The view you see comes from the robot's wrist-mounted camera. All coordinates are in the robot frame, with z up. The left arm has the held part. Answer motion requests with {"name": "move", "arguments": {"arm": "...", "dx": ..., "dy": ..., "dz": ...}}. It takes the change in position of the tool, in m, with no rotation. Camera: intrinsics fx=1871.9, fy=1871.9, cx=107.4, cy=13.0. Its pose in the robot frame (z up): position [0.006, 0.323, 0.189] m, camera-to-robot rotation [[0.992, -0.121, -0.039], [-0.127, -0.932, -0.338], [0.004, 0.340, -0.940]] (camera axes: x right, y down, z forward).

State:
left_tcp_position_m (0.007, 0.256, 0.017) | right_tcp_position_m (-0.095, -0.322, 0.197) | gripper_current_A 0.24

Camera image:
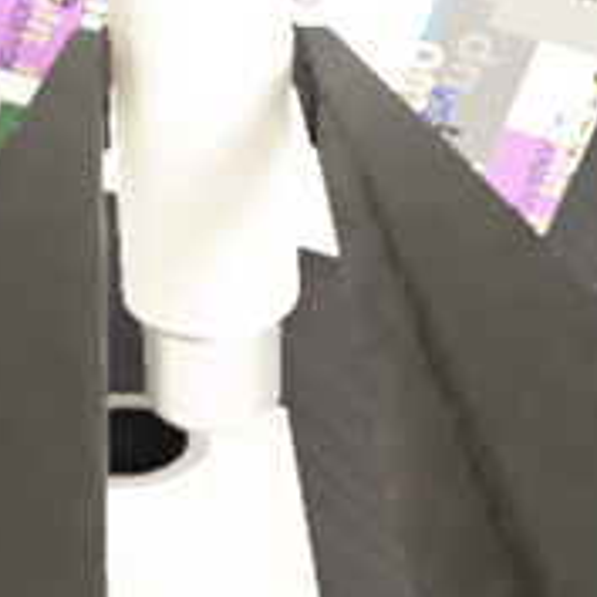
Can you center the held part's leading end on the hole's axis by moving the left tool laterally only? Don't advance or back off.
{"name": "move", "arguments": {"arm": "left", "dx": -0.010, "dy": 0.001, "dz": -0.006}}

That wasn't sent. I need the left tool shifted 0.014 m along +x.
{"name": "move", "arguments": {"arm": "left", "dx": 0.014, "dy": 0.000, "dz": 0.000}}
